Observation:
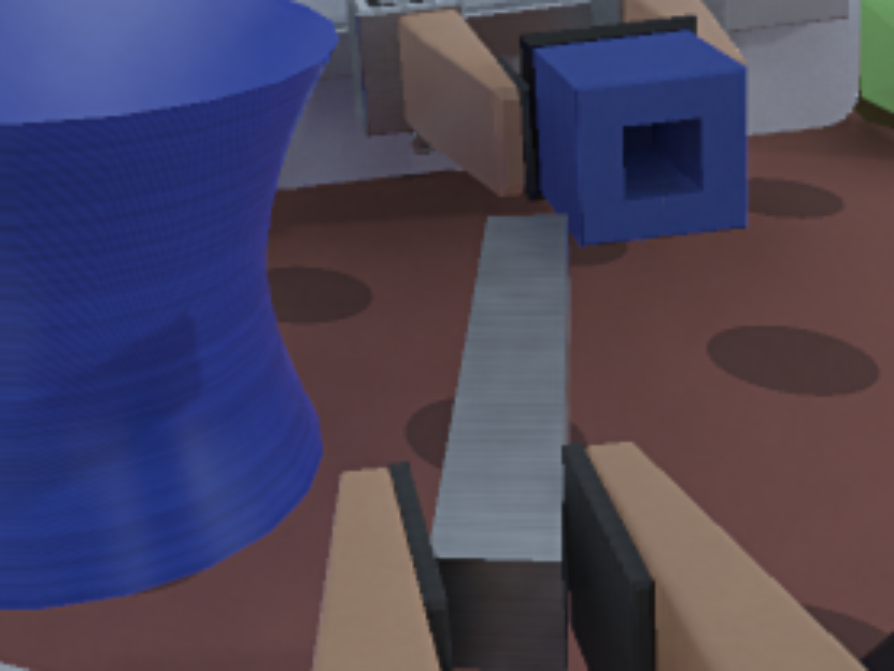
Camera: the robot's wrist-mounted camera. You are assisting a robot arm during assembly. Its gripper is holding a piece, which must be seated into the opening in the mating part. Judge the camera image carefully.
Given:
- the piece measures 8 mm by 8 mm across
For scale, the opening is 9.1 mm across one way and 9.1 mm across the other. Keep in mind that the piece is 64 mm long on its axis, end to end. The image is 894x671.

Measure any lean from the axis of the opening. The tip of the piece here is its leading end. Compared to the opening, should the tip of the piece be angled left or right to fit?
Left.
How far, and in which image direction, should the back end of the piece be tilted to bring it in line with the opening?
14° to the right
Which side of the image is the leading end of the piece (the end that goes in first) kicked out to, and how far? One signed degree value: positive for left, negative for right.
-14°
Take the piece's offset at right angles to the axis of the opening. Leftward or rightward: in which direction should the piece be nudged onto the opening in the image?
Rightward
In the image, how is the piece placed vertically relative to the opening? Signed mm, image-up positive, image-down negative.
-4.0 mm
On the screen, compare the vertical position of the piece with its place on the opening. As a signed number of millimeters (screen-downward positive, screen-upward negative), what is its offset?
+4.0 mm
